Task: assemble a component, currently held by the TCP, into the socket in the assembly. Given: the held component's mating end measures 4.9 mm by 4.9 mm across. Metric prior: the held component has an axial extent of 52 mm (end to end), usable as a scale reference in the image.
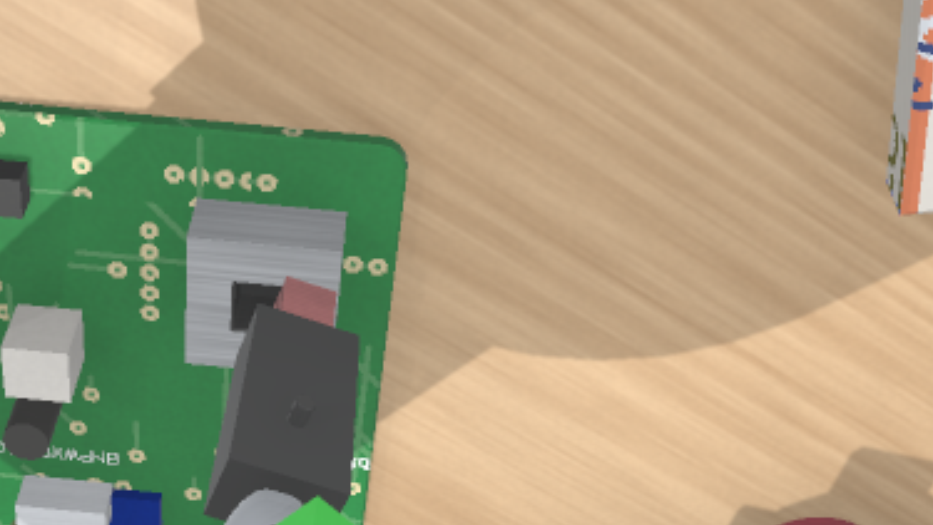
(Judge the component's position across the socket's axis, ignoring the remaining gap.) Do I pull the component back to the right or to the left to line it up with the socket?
left
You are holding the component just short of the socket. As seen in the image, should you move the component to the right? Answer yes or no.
No
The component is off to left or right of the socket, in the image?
Right
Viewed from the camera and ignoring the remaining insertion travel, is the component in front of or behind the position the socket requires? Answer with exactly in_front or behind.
in_front
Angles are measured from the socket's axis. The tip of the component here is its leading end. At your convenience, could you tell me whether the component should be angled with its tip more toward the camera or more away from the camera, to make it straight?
Away
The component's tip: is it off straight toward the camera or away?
Toward, by 6°.
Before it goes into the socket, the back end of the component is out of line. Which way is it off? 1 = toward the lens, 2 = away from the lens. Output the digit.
2
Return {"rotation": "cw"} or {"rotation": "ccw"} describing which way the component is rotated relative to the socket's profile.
{"rotation": "cw"}
